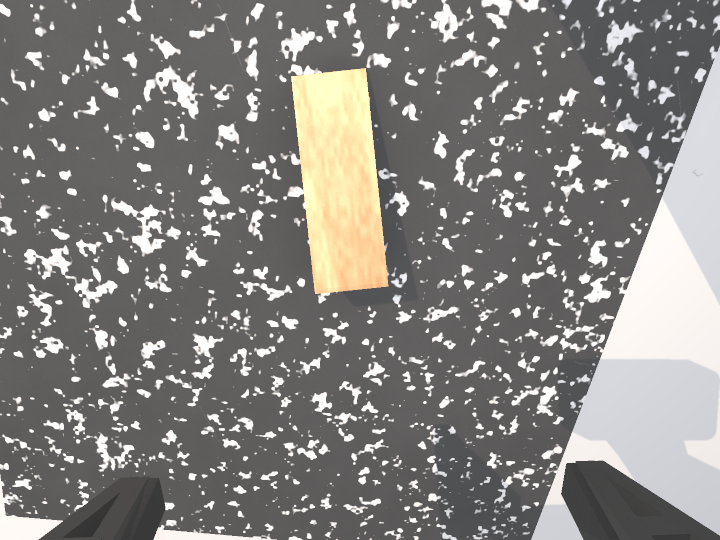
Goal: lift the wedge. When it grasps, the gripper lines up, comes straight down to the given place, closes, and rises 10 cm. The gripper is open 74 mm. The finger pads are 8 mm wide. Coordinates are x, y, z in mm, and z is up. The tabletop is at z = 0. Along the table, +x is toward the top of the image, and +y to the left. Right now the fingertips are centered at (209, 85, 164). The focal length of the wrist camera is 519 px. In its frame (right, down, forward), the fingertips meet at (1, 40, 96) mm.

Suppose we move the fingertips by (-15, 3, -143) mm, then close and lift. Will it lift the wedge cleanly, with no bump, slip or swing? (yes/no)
yes

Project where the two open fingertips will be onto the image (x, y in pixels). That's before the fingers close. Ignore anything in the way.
(265, 271) and (428, 267)

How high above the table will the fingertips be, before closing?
21 mm

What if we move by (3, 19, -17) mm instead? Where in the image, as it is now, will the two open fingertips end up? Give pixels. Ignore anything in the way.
(94, 422) and (444, 411)

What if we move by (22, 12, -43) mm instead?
(157, 287) and (460, 278)
